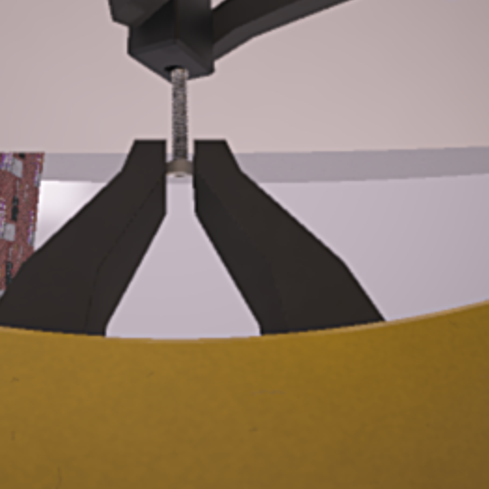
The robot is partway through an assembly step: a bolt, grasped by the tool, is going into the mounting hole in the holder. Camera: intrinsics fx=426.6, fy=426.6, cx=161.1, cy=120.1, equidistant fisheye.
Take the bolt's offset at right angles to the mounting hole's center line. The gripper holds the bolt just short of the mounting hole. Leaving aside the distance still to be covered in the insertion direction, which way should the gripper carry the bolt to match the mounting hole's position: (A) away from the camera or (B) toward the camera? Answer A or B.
A

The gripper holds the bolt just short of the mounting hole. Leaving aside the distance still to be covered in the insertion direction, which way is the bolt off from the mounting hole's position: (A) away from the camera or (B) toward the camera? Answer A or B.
B

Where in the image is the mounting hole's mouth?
[173, 70]

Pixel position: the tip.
[179, 71]

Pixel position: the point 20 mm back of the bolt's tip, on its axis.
[180, 133]

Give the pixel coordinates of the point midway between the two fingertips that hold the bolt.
[179, 160]

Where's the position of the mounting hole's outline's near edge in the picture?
[173, 66]

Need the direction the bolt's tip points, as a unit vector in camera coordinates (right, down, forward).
[0.01, -0.95, 0.30]

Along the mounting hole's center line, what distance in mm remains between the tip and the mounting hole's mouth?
6 mm

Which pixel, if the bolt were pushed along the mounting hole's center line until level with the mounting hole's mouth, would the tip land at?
[179, 53]

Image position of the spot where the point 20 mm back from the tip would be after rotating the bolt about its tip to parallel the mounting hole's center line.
[180, 133]
